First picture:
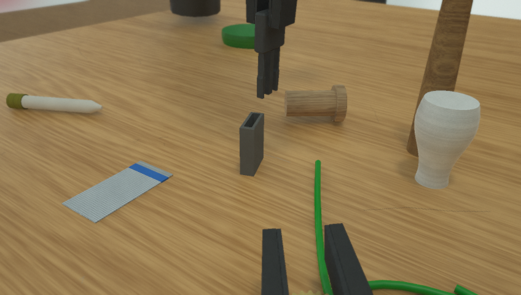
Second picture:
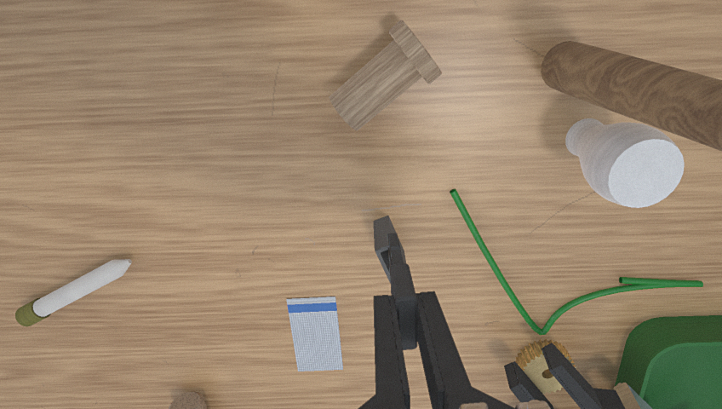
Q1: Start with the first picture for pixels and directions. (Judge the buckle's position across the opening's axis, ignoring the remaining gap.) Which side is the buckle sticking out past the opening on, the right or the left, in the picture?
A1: right
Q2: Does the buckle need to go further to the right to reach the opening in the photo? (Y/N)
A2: N
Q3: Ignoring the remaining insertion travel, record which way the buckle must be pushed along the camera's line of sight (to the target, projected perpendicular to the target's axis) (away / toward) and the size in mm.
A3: Toward, 13.5 mm
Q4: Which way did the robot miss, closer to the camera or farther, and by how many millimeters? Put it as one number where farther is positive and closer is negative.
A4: +13.5 mm
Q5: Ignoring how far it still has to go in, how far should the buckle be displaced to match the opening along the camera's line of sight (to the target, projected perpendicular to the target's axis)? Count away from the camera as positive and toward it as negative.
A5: -13.5 mm
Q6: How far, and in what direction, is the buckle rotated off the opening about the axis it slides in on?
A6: 20 degrees clockwise
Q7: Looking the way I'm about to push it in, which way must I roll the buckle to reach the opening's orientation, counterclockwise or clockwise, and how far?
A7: Counterclockwise, 20°.
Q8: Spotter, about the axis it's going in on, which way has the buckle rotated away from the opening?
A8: Clockwise
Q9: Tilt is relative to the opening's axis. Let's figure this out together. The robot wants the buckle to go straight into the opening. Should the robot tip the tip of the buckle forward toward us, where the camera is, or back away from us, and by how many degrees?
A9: Forward toward us, 2 degrees.
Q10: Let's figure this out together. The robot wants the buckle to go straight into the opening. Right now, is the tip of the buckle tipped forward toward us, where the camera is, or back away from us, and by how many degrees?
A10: Back away from us, 2 degrees.
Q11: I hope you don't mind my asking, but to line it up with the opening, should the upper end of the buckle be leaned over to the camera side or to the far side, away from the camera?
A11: Far side
